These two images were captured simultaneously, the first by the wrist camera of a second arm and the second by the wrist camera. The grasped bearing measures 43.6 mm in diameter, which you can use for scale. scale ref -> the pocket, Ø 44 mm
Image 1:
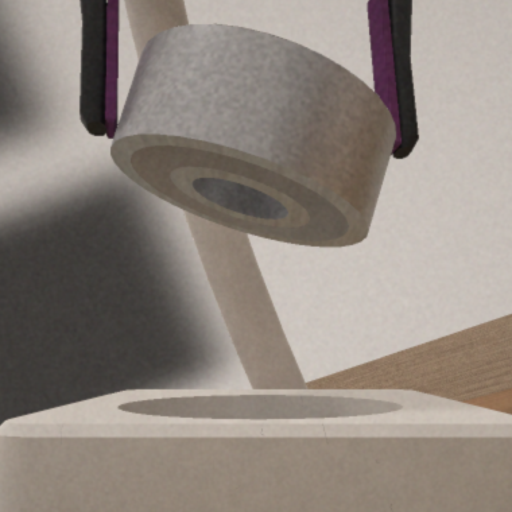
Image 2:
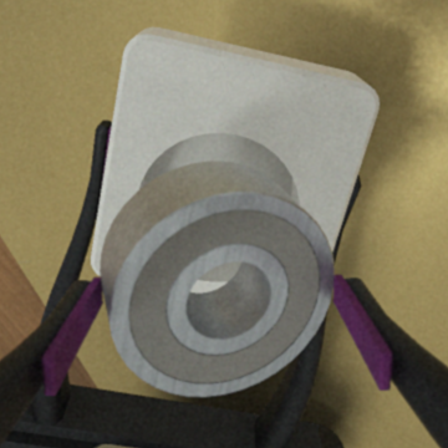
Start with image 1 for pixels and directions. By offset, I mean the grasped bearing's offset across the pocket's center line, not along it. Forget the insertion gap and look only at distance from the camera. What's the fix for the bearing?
Move it toward the camera.
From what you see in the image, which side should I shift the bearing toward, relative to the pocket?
The right
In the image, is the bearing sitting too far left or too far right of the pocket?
Left
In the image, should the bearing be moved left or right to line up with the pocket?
Right
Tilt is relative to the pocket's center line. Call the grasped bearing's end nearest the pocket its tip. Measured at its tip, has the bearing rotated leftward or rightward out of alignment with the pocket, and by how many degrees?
Leftward, 16.6°
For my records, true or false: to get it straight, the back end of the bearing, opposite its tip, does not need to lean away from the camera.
True
